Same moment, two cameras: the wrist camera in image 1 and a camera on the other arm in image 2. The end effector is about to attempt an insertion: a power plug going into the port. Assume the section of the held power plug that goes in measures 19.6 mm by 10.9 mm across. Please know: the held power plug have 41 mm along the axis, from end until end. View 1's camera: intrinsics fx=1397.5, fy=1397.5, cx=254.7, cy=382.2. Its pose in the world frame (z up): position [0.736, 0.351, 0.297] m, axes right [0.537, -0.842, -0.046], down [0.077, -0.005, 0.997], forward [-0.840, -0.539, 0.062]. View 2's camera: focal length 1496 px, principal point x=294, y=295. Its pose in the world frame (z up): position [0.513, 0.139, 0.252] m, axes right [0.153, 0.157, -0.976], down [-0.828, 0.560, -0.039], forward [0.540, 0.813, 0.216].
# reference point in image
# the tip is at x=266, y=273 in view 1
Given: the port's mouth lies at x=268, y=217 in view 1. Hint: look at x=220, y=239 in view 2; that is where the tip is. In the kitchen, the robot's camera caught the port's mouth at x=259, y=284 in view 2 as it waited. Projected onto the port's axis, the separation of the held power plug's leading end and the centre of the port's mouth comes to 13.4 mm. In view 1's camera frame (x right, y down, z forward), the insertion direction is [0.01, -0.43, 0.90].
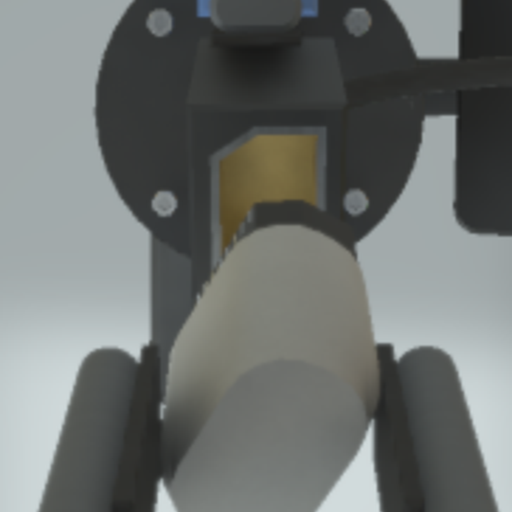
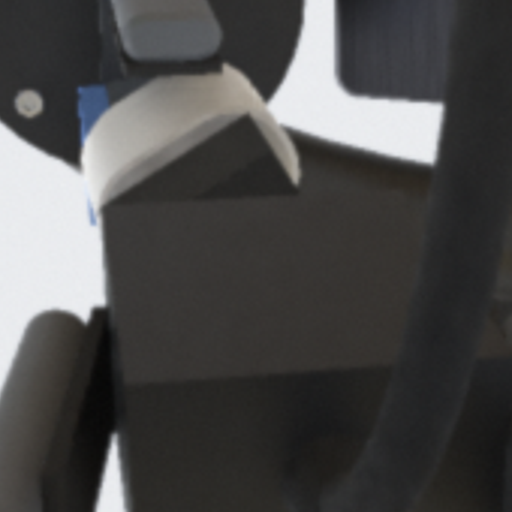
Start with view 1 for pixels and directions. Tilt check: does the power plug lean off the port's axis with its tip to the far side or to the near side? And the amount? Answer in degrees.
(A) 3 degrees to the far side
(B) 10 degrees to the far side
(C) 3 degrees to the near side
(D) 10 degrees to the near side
C

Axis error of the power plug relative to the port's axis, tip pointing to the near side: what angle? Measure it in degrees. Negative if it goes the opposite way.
3

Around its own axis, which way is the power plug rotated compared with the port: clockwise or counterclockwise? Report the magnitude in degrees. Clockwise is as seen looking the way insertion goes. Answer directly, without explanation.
30 degrees clockwise

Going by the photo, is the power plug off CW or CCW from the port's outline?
It's off 30° CW.

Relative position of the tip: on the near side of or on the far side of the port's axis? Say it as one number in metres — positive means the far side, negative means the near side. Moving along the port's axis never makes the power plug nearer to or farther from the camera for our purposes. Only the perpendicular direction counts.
0.0022

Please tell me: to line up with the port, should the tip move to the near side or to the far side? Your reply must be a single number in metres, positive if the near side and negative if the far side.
0.0022

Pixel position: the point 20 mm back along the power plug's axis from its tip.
x=266, y=353

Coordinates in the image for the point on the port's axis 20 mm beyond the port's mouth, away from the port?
x=268, y=276

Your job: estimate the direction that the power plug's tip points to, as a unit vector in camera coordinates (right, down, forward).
[0.00, -0.47, 0.88]

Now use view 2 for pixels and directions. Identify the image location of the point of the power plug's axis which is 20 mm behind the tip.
x=192, y=178

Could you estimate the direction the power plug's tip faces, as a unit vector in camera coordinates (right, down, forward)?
[0.21, 0.39, -0.89]

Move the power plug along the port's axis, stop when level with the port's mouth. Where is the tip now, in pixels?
x=237, y=288

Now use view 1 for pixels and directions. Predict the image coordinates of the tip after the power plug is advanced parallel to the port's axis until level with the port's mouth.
x=266, y=234
